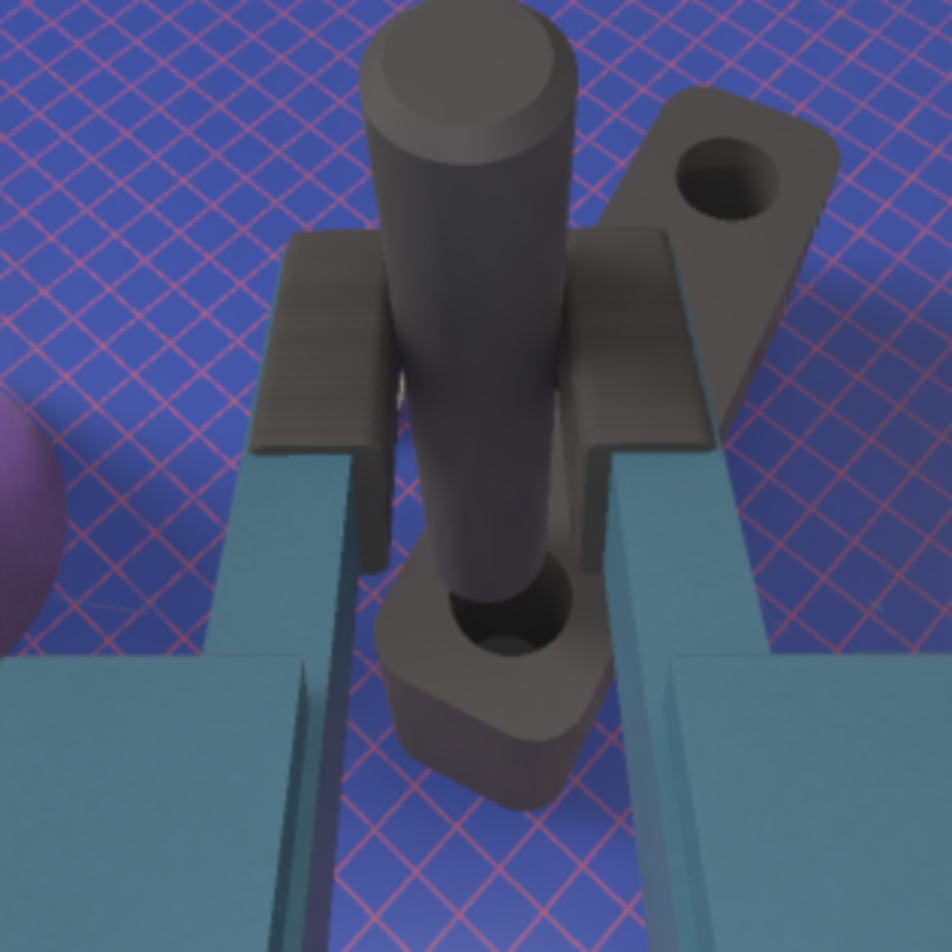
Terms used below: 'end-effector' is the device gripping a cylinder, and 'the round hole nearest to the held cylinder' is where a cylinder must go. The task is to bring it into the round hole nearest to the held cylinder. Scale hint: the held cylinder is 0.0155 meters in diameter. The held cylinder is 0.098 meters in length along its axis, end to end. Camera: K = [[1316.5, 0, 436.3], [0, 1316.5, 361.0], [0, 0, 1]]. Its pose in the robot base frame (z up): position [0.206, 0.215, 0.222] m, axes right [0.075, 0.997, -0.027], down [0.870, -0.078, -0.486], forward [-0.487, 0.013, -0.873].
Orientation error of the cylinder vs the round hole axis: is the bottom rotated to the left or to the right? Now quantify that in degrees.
Right, 1°

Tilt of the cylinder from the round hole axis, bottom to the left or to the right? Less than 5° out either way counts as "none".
none

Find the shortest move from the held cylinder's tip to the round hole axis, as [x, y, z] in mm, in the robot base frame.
[4.6, 2.8, 0.0]

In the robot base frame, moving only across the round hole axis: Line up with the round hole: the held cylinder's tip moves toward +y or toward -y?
+y

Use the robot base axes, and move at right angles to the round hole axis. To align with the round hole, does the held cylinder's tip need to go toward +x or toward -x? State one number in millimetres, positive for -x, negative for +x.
-5

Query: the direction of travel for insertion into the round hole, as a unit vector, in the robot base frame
[0.00, 0.00, -1.00]

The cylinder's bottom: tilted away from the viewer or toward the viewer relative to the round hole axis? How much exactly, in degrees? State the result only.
Away, 1°

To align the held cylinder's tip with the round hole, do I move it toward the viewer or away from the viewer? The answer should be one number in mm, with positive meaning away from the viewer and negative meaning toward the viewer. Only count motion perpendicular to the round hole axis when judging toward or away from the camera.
-4

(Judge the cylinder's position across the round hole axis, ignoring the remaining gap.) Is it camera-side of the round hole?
No.

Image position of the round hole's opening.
(510, 596)

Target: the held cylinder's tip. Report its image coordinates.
(487, 550)

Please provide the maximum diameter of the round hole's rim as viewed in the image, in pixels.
123 px

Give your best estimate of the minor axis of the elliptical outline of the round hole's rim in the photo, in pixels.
117 px

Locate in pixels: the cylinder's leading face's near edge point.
(485, 593)

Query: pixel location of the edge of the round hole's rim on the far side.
(512, 538)

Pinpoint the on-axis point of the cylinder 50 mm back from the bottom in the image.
(480, 379)

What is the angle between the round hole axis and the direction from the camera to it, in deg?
19°

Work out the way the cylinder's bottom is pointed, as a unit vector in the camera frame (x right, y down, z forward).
[0.05, 0.47, 0.88]

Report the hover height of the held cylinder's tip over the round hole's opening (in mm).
6 mm

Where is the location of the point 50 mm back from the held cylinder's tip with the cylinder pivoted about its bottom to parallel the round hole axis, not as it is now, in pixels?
(490, 372)

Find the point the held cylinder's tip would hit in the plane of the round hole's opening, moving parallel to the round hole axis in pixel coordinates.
(486, 566)
